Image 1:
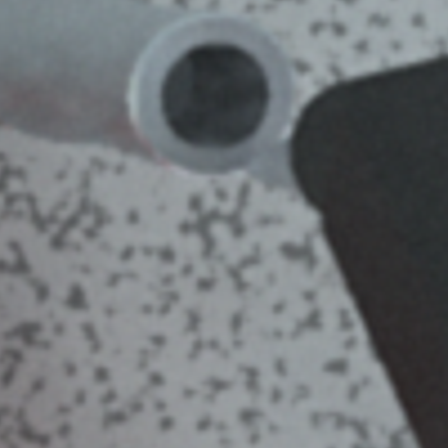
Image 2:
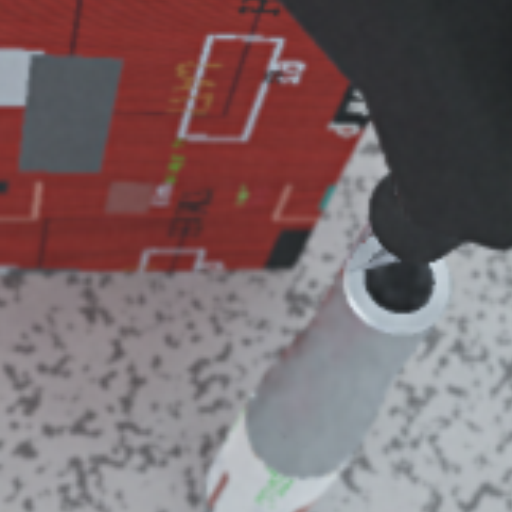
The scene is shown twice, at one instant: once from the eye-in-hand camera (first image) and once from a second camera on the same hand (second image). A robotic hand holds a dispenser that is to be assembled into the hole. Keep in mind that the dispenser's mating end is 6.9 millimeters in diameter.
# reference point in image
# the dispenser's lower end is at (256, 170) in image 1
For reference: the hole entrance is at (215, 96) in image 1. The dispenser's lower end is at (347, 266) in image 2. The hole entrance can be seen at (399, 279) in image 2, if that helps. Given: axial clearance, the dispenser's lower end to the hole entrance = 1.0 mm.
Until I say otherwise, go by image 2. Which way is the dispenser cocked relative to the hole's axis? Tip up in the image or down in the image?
up

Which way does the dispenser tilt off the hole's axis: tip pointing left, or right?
left

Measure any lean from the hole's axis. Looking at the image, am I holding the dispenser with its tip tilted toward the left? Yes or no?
Yes
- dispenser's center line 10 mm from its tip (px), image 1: (316, 161)
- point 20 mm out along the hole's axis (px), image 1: (331, 124)
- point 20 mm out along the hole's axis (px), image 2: (456, 195)
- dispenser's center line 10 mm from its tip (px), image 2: (385, 238)
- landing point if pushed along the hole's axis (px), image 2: (345, 270)
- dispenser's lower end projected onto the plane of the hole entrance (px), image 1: (251, 168)

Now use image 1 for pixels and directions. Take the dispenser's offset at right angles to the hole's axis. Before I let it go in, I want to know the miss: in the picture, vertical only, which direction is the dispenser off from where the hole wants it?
Down

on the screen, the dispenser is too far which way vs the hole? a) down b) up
a
